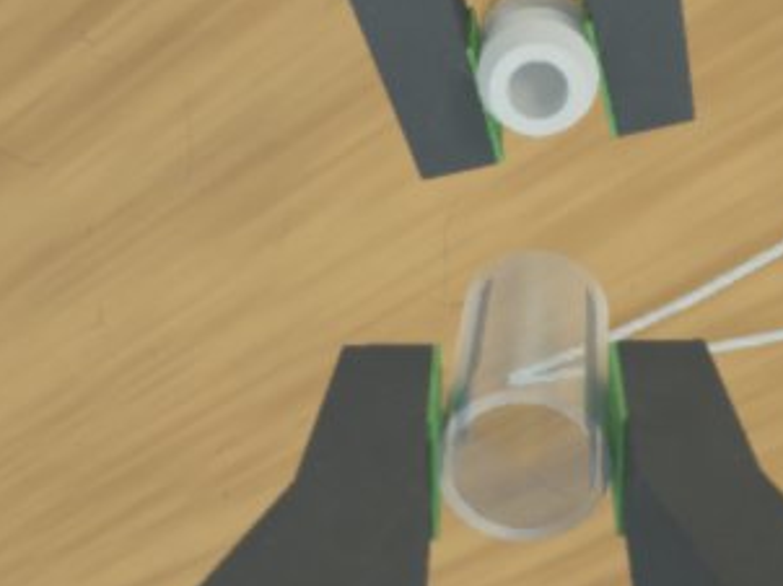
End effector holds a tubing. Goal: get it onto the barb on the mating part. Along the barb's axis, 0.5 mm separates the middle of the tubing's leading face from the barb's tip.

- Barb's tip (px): (537, 90)
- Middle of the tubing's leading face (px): (535, 315)
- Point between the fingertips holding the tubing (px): (525, 399)
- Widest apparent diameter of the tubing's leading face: 144 px
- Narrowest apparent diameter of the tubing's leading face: 129 px
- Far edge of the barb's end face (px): (537, 135)
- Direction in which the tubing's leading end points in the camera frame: [0.02, -0.36, 0.93]
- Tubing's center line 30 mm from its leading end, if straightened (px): (534, 443)
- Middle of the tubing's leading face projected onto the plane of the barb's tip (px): (535, 313)
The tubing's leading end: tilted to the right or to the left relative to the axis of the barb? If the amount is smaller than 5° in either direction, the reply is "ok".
ok
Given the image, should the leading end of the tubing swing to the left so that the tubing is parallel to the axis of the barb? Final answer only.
Yes
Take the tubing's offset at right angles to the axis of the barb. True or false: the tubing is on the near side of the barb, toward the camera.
False
